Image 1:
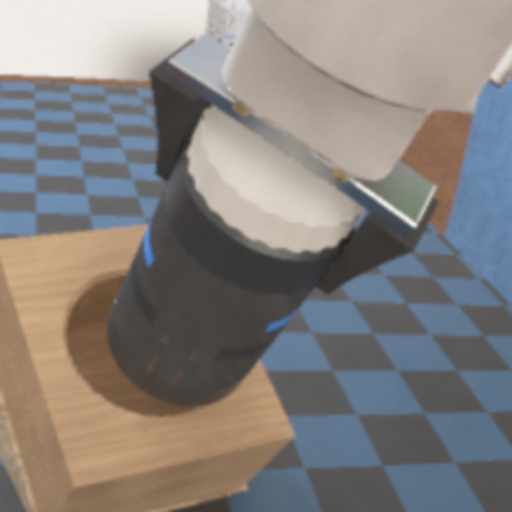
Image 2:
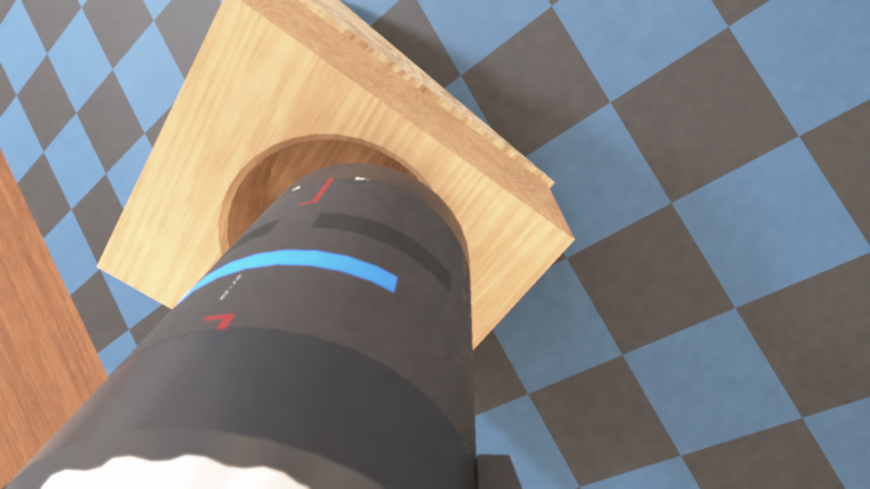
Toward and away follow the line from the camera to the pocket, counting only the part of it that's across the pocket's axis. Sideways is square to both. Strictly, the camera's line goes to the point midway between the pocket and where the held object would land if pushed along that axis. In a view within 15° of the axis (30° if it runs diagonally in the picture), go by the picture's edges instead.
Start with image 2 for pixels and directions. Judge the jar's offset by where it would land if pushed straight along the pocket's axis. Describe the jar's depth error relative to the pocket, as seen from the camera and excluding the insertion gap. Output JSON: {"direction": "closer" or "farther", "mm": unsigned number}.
{"direction": "closer", "mm": 5.7}
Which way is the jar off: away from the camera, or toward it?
toward
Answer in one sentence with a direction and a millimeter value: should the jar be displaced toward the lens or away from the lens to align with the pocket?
It should be displaced 5.7 mm away from the lens.
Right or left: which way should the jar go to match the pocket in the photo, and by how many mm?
Left, 9.2 mm
